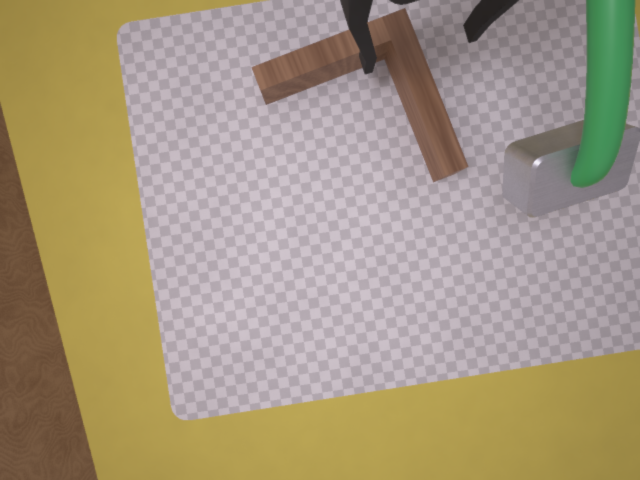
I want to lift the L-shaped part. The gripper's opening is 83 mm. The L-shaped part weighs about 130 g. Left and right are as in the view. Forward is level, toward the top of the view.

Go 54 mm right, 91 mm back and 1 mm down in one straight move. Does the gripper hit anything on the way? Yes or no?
No
